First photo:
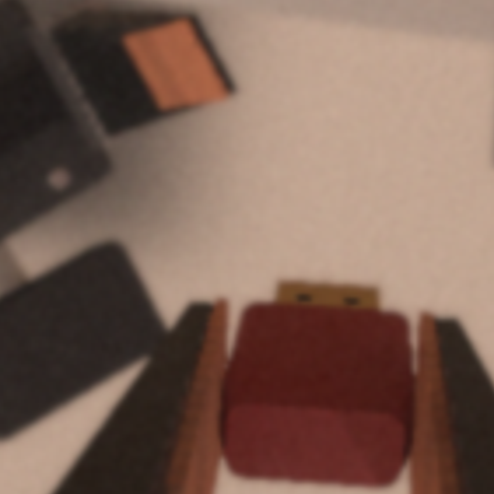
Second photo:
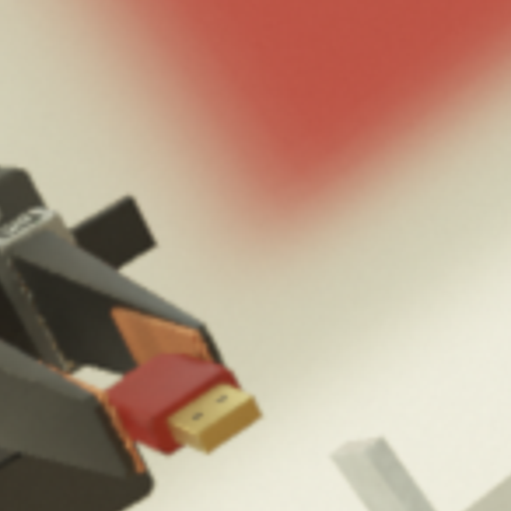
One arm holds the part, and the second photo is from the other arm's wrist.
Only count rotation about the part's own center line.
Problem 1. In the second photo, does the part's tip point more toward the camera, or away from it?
toward
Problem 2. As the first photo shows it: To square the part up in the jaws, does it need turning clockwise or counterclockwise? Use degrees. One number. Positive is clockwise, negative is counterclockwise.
0
